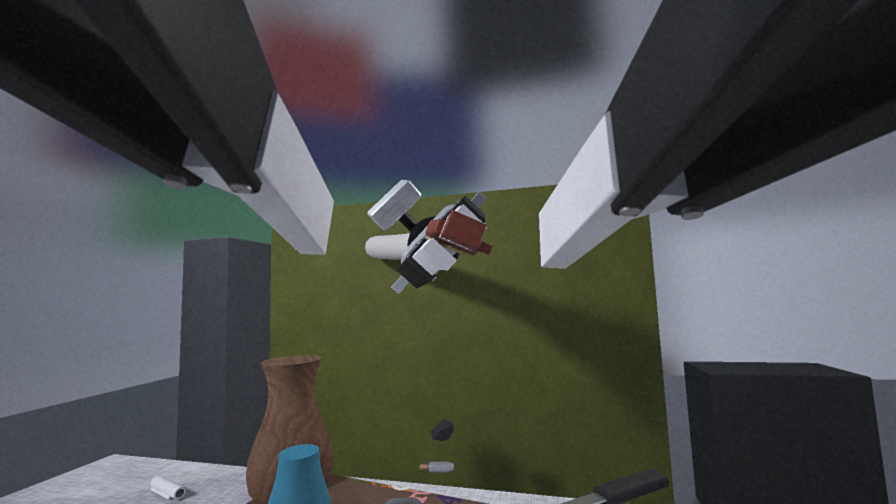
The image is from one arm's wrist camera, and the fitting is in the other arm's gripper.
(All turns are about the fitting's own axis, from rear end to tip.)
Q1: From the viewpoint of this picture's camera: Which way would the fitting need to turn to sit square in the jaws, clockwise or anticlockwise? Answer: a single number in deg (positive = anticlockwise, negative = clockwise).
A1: -20
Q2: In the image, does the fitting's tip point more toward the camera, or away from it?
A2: toward
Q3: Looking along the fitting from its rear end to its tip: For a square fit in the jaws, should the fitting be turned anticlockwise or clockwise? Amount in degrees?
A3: 20° anticlockwise
